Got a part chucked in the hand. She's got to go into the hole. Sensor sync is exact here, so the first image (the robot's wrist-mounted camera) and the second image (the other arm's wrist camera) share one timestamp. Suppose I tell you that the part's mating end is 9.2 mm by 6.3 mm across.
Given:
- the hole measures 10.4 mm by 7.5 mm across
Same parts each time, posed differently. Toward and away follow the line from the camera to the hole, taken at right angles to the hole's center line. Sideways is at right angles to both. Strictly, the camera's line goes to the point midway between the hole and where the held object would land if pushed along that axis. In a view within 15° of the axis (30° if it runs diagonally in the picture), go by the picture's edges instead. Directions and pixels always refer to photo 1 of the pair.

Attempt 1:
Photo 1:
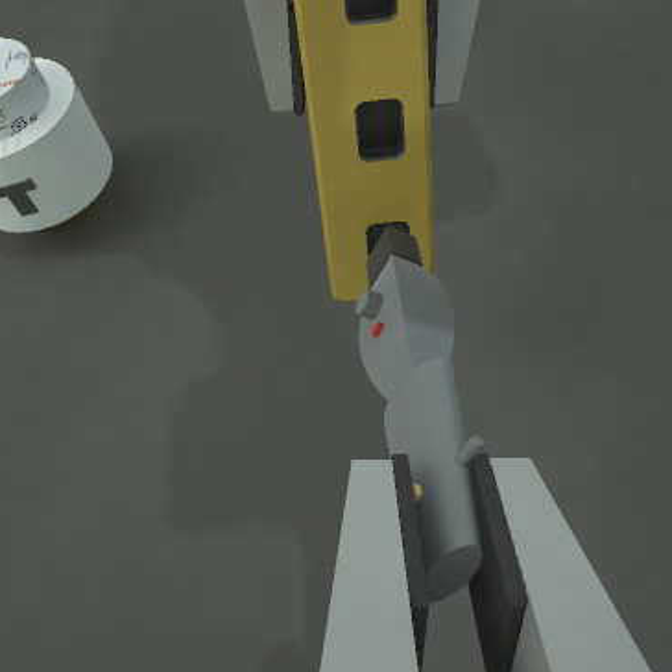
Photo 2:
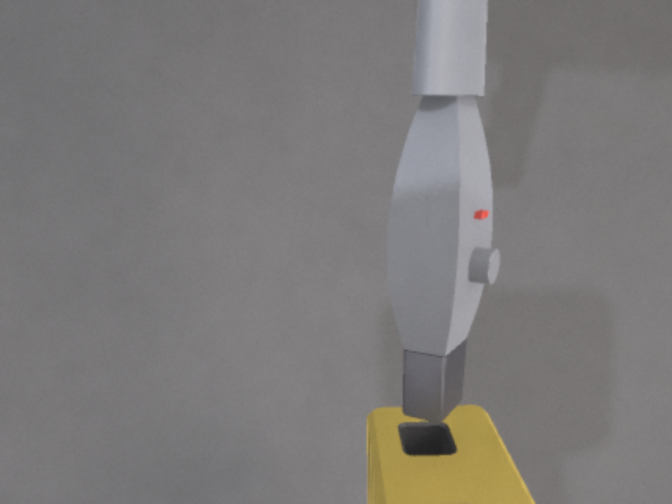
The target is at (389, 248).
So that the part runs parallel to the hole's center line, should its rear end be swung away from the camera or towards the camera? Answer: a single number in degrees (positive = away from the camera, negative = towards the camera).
0.0
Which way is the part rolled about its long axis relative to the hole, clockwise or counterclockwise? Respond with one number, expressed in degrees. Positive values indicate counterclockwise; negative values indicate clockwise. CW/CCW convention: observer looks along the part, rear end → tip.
-31.6
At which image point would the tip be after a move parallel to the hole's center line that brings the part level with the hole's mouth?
(387, 231)
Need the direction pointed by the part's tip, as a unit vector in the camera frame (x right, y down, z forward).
[-0.01, -0.54, 0.84]
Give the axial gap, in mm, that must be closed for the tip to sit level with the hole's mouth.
7.2 mm

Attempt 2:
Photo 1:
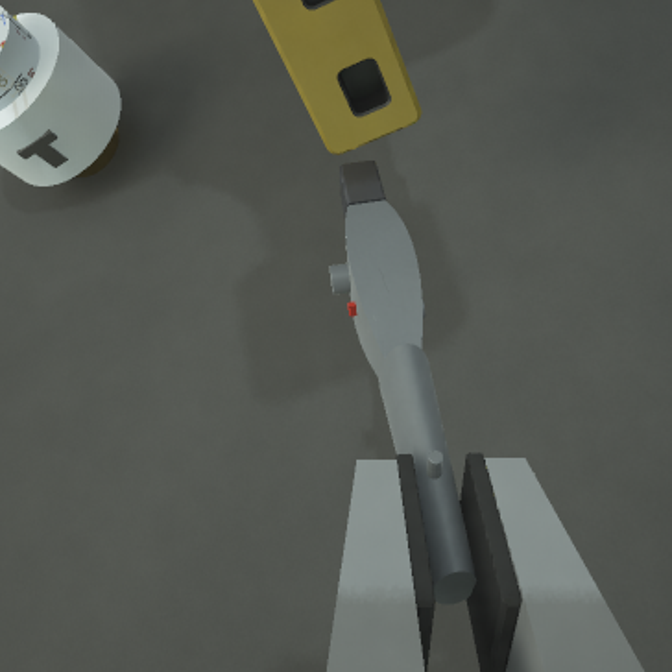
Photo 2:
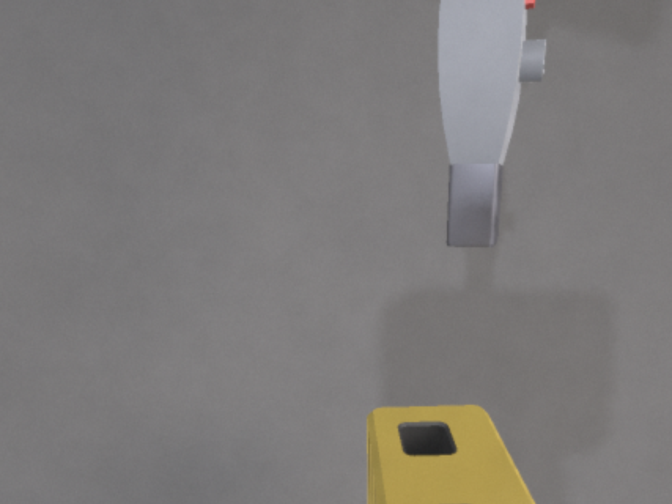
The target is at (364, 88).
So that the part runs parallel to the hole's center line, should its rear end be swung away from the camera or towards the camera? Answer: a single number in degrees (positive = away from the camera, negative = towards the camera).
-7.0
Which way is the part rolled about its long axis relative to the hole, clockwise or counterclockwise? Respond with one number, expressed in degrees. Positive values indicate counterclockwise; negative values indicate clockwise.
-18.4
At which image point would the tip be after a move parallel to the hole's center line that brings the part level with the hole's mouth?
(341, 101)
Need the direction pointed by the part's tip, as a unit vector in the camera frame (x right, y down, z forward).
[-0.12, -0.74, 0.67]
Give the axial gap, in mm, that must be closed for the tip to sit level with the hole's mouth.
30.1 mm

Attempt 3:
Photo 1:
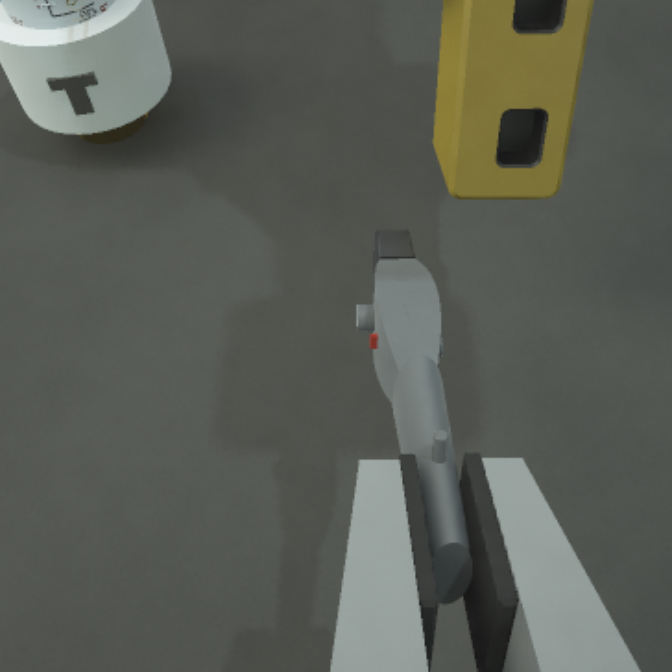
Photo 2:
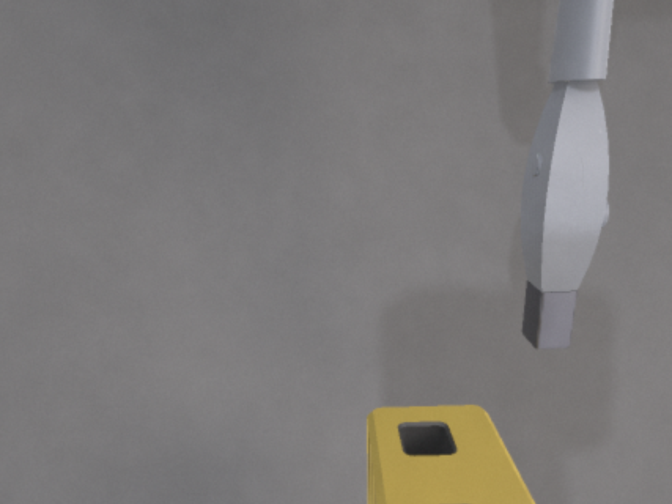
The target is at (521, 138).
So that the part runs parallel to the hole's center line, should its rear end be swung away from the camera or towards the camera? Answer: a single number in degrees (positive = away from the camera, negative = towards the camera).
-1.0
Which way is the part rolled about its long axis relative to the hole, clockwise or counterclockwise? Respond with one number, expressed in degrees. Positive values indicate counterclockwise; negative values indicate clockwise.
0.0
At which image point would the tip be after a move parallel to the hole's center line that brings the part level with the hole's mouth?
(387, 226)
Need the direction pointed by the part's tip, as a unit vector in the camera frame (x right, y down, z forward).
[-0.01, -0.54, 0.84]
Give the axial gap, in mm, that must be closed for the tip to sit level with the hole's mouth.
9.5 mm

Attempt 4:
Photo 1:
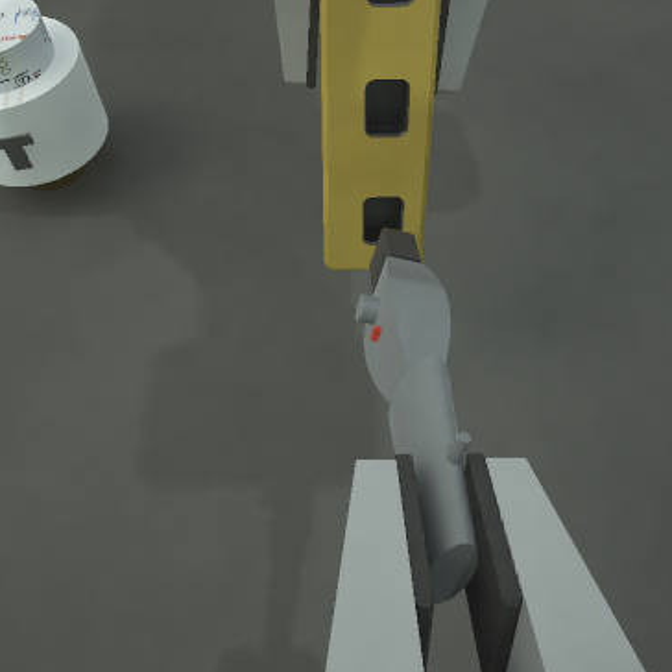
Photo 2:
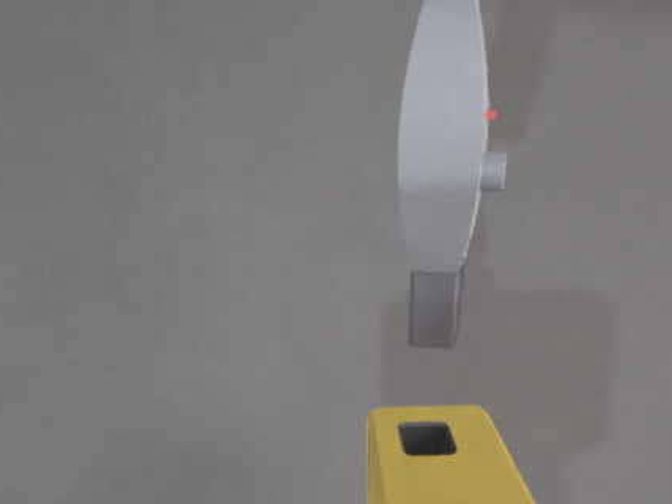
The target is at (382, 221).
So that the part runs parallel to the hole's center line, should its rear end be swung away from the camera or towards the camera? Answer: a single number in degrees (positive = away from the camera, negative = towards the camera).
0.0
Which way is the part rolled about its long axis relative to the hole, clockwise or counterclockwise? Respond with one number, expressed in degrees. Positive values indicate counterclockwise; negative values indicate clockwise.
-15.9
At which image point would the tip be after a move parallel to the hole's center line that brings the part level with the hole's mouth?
(383, 206)
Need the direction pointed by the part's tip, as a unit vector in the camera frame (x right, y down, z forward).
[-0.01, -0.54, 0.84]
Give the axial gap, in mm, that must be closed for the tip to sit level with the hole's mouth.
18.2 mm

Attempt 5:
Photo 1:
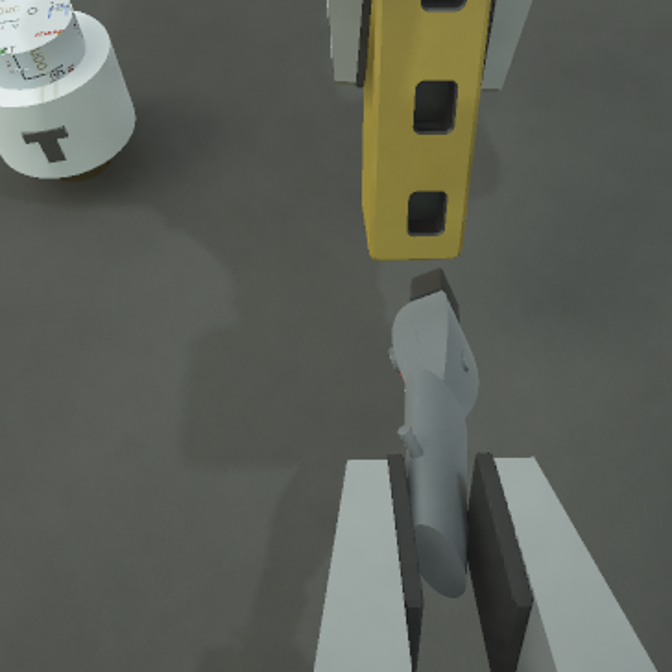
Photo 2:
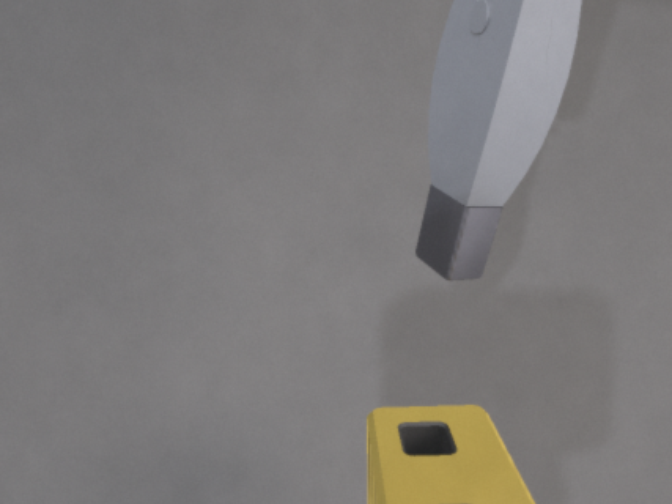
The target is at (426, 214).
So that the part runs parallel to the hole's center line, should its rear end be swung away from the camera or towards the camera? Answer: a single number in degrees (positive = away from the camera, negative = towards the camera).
12.7
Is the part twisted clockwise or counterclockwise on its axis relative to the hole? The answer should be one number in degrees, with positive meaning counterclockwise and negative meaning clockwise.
26.0
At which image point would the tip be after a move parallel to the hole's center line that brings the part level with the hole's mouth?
(416, 224)
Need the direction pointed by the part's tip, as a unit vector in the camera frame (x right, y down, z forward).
[0.14, -0.40, 0.91]
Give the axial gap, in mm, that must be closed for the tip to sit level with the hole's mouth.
26.8 mm
